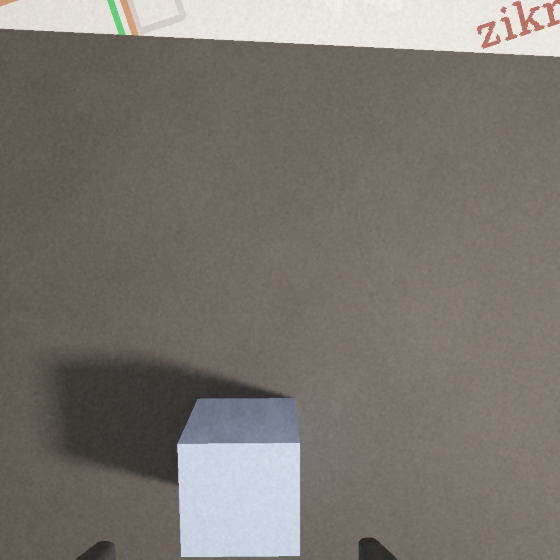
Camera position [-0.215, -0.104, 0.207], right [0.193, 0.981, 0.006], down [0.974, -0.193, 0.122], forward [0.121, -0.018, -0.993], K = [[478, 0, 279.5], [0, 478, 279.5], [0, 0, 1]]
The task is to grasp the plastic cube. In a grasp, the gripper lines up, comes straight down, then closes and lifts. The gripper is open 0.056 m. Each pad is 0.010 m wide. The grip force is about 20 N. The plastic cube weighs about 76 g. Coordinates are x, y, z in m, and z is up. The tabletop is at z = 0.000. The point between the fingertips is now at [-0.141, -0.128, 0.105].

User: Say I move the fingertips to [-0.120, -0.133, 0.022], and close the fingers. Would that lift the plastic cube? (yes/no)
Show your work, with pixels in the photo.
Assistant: Open fingertips: [185, 464] and [322, 462]
Their height above the table: 0.022 m
Way in: clear.
The fingers overlap it by 0.022 m from their tips.
Width at the pads: 0.043 m
Once gripped, the pads press on it head-on.
Weight: about 76 g
Center of mass: [243, 469], 0.003 m horizontally from the middle of where it's gripped
The pads can hold that.
Answer: yes
